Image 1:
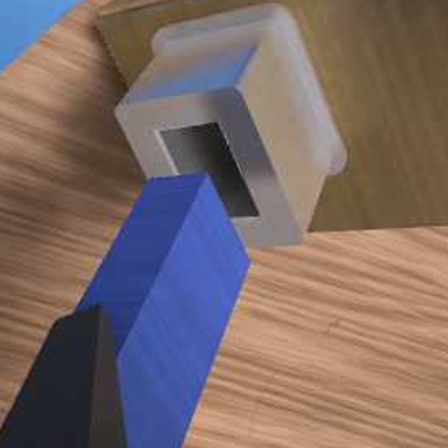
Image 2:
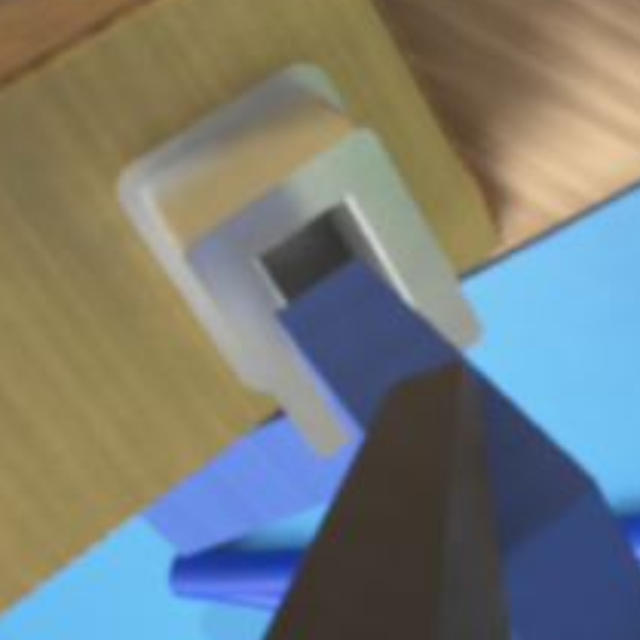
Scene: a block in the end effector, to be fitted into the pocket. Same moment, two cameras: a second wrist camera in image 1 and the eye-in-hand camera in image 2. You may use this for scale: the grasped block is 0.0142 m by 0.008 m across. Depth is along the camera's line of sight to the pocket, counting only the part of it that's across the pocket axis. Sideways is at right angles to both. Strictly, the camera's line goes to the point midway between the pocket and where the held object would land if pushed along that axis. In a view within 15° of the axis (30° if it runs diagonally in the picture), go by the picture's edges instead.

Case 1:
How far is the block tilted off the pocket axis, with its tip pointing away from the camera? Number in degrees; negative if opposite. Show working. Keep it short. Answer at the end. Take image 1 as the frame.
Tip at (201, 218)
20 mm back along its center line: (139, 352)
If it were straight, that would be at (135, 346)
The difference has a component of 3.2 px away from the camera
At about 5.48 px/mm, that's 3.2 / 5.48 = 0.6 mm
Its back end leans asin(0.6 / 20) = 2° that way, so its tip points towards the camera
=> -2

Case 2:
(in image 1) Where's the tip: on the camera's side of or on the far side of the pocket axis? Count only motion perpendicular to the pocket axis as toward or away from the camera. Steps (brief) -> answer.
Image 1: tip at (201, 218), pocket at (208, 175)
Image 2: tip at (356, 350), pocket at (343, 295)
Let g be the gap along the axis, d the offset away from image 1's camera, and s the offset to the right in image 1
s ≈ 1.8 mm
In image 1 it looks 5.0 mm out along the axis: 0.7 g + 0.72 d - 0.01 s = 5.0
In image 2 it looks 3.9 mm out along the axis: 0.51 g - 0.53 d - 0.68 s = 3.9
Solving: g = 8.6 mm, d = -1.4 mm
=> Camera's side
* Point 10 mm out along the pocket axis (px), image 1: (181, 225)
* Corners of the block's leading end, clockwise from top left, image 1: (150, 176), (208, 171), (251, 260), (195, 261)
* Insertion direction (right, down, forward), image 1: [0.41, -0.52, 0.75]
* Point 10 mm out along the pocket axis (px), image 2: (386, 341)
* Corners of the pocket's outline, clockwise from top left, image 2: (258, 260), (346, 199), (422, 327), (341, 388)
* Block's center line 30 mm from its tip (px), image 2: (525, 546)
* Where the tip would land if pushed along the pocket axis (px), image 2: (321, 309)
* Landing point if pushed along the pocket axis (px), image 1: (223, 175)

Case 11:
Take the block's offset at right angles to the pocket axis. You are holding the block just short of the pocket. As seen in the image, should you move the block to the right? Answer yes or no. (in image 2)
Yes
